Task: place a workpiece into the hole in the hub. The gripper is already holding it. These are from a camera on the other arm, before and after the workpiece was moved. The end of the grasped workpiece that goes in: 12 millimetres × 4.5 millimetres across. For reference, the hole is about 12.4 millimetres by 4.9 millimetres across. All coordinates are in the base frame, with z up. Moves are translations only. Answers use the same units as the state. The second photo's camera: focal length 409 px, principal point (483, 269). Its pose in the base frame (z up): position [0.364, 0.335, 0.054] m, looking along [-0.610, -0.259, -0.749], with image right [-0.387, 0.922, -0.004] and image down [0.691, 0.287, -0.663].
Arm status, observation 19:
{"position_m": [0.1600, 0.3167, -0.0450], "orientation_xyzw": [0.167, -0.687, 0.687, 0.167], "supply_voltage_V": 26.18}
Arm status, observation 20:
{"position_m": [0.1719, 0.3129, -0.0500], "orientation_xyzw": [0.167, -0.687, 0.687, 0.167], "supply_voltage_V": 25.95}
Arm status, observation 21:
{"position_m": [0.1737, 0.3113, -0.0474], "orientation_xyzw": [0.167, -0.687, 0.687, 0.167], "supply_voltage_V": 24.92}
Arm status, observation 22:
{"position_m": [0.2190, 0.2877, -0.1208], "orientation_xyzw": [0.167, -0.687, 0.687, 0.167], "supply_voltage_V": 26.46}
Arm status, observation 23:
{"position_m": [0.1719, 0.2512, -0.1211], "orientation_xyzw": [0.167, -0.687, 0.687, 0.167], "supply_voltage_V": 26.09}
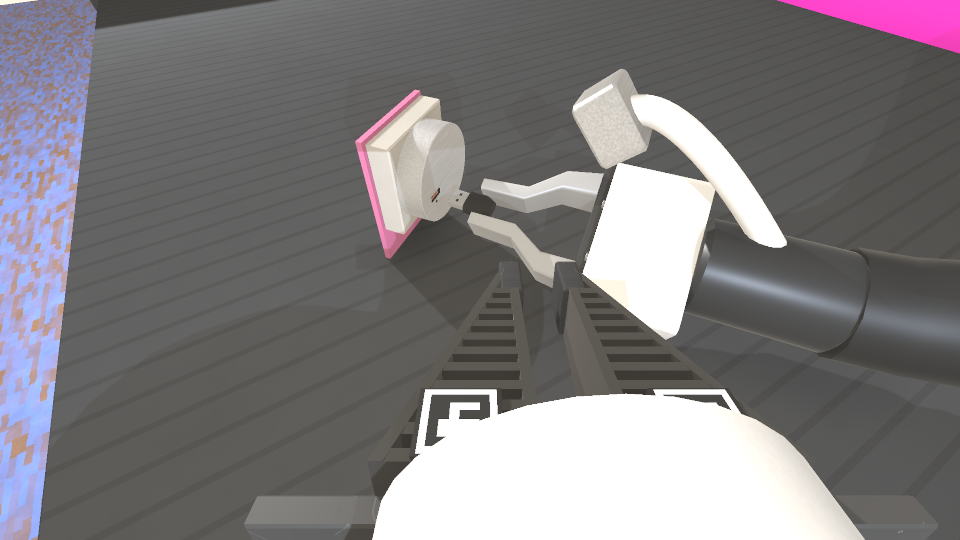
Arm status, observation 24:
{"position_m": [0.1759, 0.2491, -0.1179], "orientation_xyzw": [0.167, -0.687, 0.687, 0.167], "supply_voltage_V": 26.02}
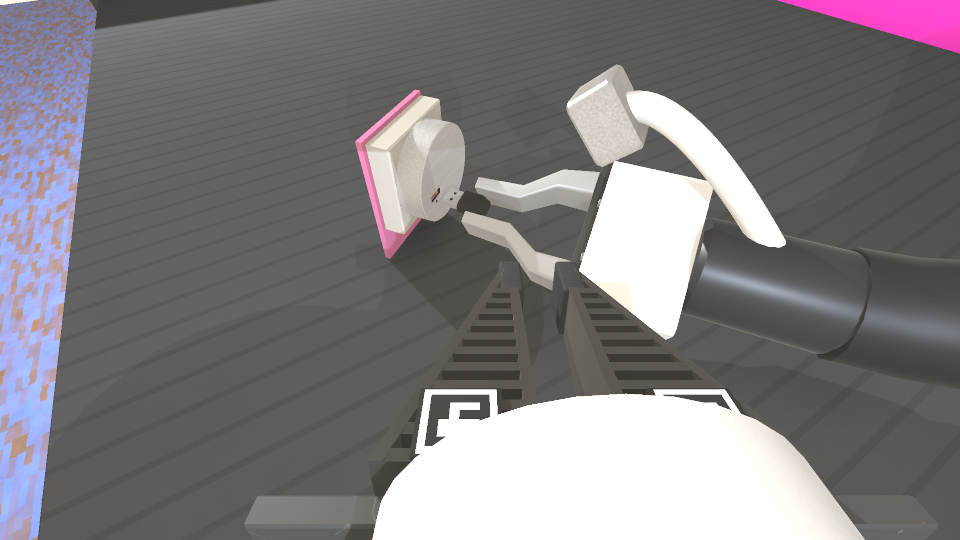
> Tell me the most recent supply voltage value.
26.02 V
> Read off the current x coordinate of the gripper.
0.1759 m
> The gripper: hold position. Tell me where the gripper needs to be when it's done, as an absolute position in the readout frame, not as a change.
[0.1759, 0.2491, -0.1179]
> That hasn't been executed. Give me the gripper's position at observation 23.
[0.1719, 0.2512, -0.1211]
